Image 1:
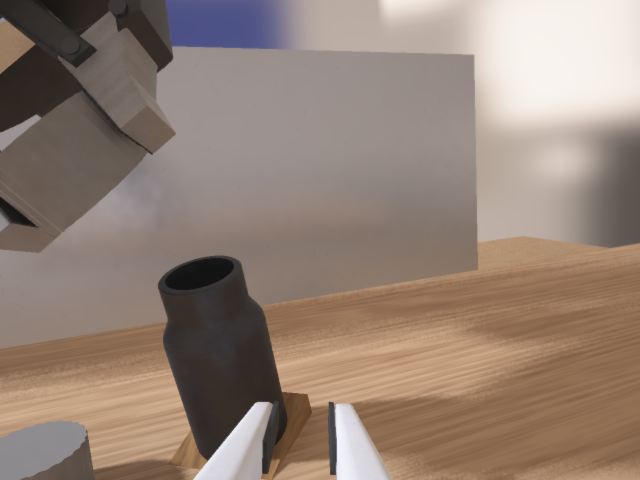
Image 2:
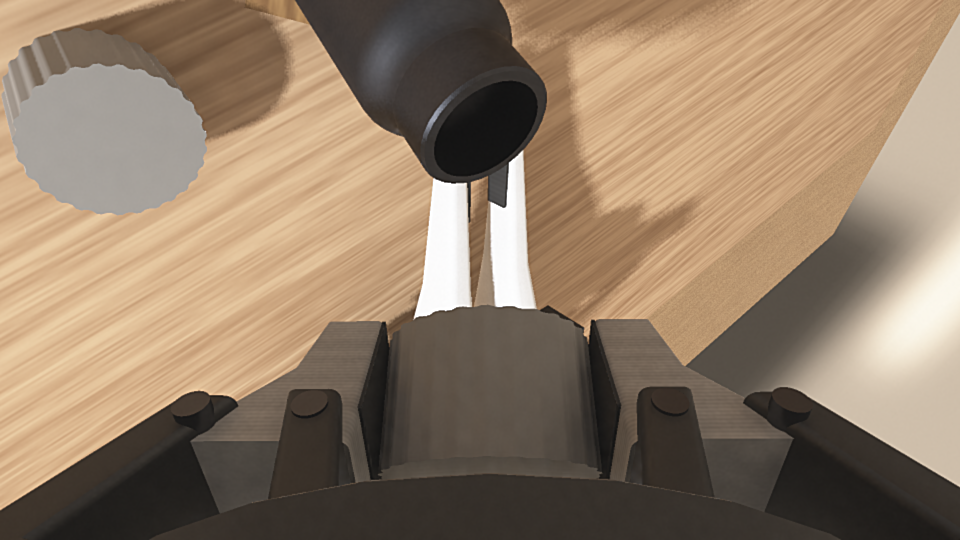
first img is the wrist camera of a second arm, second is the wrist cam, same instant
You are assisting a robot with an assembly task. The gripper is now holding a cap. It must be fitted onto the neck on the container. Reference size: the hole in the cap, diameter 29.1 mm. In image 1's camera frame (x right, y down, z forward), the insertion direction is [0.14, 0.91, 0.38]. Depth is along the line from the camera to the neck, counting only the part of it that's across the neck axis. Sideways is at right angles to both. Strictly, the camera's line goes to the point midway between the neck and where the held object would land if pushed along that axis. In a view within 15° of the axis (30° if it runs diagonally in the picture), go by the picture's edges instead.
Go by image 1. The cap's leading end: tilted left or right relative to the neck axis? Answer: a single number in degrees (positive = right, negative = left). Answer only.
29.0
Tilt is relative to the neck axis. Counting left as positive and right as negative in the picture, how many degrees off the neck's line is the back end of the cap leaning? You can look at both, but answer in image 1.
29.0°
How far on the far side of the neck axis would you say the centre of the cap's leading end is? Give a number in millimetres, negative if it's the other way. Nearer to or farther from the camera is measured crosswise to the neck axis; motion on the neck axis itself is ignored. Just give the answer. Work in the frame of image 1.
-8.5
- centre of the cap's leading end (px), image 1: [100, 193]
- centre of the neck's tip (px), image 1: [200, 272]
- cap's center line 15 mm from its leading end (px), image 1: [55, 152]
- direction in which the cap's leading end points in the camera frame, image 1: [0.59, 0.68, 0.44]
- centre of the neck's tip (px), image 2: [487, 132]
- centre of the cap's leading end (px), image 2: [488, 348]
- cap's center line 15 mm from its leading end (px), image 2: [489, 435]
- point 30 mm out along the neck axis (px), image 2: [573, 246]
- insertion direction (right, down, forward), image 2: [-0.49, -0.76, 0.42]
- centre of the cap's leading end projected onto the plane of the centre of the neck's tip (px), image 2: [402, 204]
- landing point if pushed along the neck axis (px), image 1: [138, 303]
